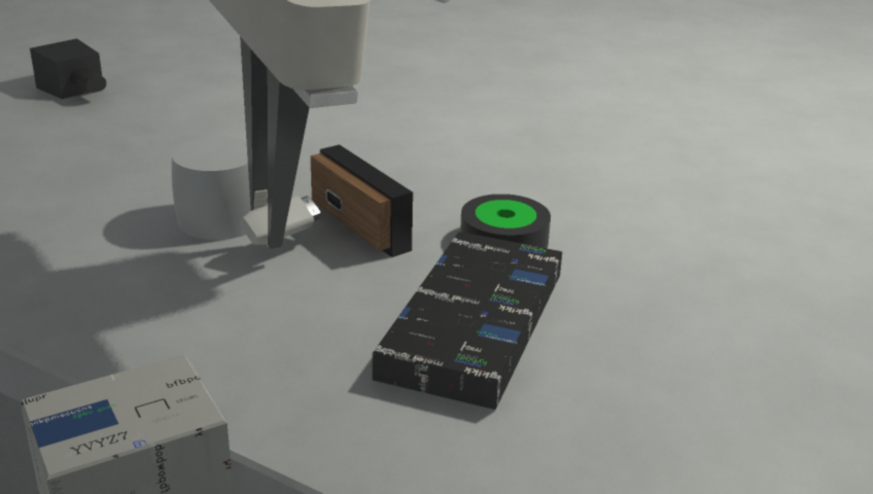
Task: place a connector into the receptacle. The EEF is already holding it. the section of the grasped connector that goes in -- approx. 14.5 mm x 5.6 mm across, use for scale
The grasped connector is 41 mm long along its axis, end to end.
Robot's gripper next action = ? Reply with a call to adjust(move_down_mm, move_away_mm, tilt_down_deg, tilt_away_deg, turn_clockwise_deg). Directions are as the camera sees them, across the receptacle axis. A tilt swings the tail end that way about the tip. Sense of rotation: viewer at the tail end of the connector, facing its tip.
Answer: adjust(-0.7, 3.4, -4, 8, -33)
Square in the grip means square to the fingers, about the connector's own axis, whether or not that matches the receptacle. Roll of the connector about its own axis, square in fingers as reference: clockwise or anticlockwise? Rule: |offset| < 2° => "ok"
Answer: clockwise
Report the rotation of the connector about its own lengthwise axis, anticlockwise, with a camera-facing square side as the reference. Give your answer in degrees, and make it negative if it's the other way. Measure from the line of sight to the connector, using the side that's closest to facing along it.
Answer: +25.0
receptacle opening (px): (333, 200)
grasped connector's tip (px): (313, 207)
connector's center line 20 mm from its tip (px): (282, 218)
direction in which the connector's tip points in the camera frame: [0.70, -0.31, 0.64]
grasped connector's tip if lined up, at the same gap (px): (310, 207)
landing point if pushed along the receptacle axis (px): (337, 200)
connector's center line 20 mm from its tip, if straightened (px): (279, 216)
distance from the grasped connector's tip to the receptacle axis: 0.35 cm
